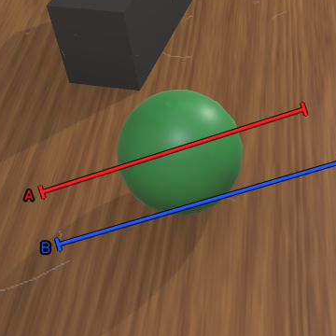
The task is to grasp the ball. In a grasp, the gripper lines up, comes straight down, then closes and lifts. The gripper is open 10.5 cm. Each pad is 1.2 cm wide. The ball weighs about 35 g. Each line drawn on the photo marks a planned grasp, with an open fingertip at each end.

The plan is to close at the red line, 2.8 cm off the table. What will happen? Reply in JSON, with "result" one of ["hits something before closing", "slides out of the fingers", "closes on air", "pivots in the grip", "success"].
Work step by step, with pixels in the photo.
Open fingertips: [41, 192] and [304, 109]
Way in: clear.
The fingers overlap it by 2.0 cm from their tips.
Width at the pads: 4.6 cm
Once gripped, the pads press on it about 10° from head-on.
Weight: about 35 g
Center of mass: [180, 153], 0.3 cm horizontally from the middle of where it's gripped
The pads can hold that.
Answer: {"result": "success"}
